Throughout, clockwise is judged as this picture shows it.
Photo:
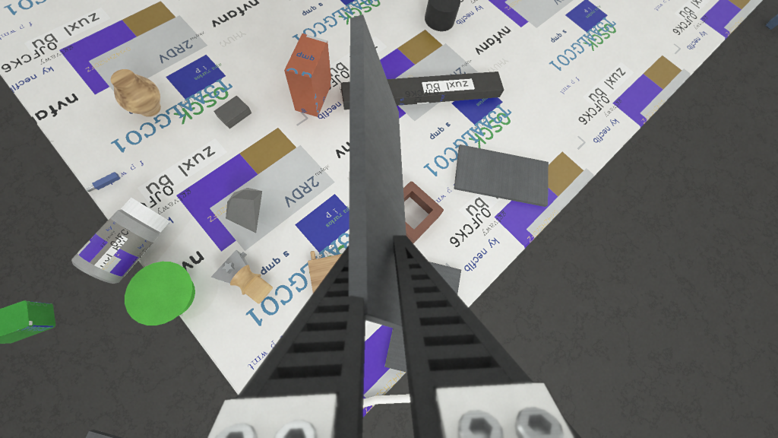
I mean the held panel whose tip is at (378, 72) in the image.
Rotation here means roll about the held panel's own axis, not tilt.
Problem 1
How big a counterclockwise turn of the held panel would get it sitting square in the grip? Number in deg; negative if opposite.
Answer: -16
